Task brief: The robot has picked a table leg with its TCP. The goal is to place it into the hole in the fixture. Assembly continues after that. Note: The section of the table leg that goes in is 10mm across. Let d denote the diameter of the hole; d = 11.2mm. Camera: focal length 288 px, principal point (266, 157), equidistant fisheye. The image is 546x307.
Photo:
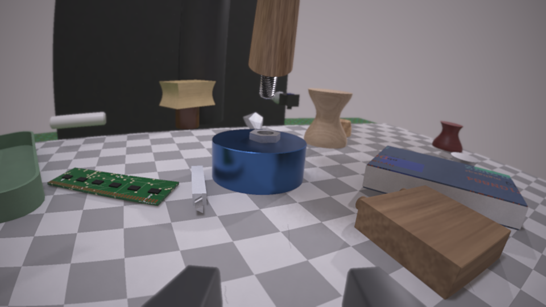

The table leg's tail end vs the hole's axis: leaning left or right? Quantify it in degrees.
right, 3 degrees
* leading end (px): (267, 94)
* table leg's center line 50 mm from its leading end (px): (276, 21)
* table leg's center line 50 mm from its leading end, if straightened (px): (271, 17)
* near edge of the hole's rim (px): (265, 134)

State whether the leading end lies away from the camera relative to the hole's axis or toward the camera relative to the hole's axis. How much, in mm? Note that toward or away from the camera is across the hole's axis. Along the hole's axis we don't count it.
Hard to tell from this view: probably between 7 mm toward and 6 mm away. I'd look again from closer, or from another side.
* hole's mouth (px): (265, 132)
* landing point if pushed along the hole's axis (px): (264, 132)

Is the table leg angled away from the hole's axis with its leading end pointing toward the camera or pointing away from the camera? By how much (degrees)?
away, 30 degrees

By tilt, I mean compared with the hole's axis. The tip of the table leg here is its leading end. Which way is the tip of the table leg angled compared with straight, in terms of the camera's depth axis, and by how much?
Away from the camera, 30°
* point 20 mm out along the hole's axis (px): (267, 102)
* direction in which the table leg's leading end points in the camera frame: [-0.10, 0.67, 0.74]
